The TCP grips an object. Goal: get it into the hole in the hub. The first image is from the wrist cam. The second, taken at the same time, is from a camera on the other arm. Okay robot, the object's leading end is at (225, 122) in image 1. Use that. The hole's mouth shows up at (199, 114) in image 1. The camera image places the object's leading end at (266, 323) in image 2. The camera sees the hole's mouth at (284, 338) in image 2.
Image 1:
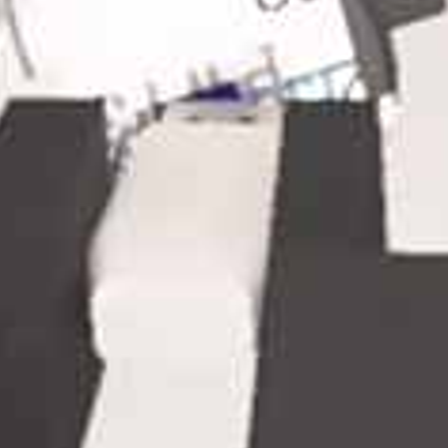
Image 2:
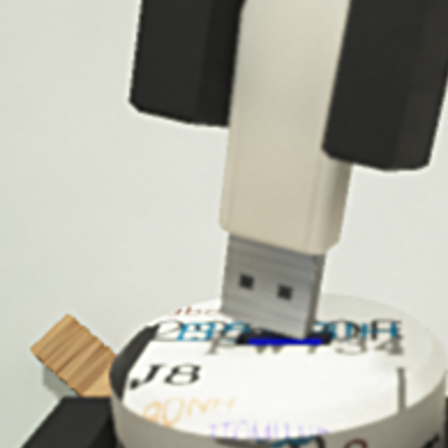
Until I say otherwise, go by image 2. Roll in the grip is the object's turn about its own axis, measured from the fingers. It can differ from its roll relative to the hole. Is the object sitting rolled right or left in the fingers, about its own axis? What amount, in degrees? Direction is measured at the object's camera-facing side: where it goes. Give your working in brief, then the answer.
Across its tip, its midline runs from (225, 311) to (308, 335)
Square in the fingers, that would run from (225, 311) to (308, 335)
So it's rolled about 0°
So: 0°
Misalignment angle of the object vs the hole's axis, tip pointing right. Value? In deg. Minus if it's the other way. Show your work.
Tip at (266, 323)
30 mm back along its center line: (300, 89)
If it were straight, that would be at (252, 84)
The difference has a component of 47.3 px right
At about 8.57 px/mm, that's 47.3 / 8.57 = 5.5 mm
Its back end leans asin(5.5 / 30) = 11° that way, so its tip points left
So: -11
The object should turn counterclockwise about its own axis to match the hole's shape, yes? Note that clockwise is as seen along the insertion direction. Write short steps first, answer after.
Across its tip, its midline runs from (225, 311) to (308, 335)
Matched to the hole, that would run from (221, 315) to (311, 331)
So it's rolled about 16° clockwise
So: yes
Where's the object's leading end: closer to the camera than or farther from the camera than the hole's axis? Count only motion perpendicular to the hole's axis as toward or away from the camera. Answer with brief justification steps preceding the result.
Image 2: tip at (266, 323), hole at (284, 338)
Image 1: tip at (225, 122), hole at (199, 114)
Let g be the gap along the axis, d the offset away from image 2's camera, and s the offset to the right in image 2
s ≈ -2.2 mm
In image 2 it looks 2.1 mm out along the axis: 0.92 g + 0.38 d = 2.1
In image 1 it looks 1.4 mm out along the axis: 0.29 g + 0.94 d + 0.19 s = 1.4
Solving: g = 1.7 mm, d = 1.4 mm
So: farther
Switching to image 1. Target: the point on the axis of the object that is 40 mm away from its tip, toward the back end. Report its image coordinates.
(178, 303)
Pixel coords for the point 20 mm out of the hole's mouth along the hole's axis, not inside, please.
(214, 175)
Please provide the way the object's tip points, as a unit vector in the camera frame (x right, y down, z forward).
[0.02, -0.29, 0.96]
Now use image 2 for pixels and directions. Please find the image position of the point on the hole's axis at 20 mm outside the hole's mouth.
(276, 186)
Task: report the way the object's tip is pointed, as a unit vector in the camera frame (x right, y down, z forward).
[-0.18, 0.90, 0.39]
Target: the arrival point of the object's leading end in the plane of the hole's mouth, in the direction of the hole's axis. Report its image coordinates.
(267, 335)
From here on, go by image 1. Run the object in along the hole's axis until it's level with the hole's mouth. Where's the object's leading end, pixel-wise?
(224, 117)
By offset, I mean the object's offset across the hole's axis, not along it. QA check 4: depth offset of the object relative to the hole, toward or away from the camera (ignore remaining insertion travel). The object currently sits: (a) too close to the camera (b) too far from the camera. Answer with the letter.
b
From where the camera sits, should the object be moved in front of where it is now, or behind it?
in front
